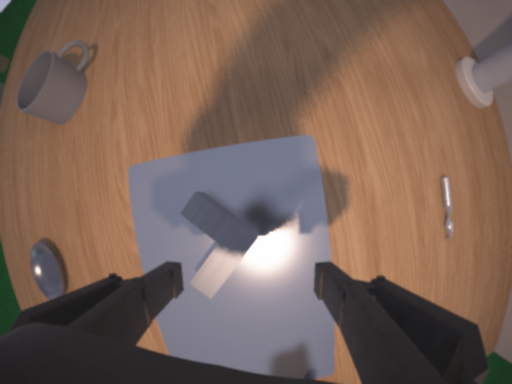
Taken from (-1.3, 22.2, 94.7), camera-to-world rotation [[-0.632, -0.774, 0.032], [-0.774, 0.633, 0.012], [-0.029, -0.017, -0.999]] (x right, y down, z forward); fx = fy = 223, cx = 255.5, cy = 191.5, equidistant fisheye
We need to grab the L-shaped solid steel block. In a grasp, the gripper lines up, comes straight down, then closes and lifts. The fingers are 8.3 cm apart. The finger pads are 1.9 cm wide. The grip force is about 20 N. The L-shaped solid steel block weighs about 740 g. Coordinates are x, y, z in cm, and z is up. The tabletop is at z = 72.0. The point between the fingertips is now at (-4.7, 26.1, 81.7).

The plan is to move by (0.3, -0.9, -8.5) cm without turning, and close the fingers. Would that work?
No
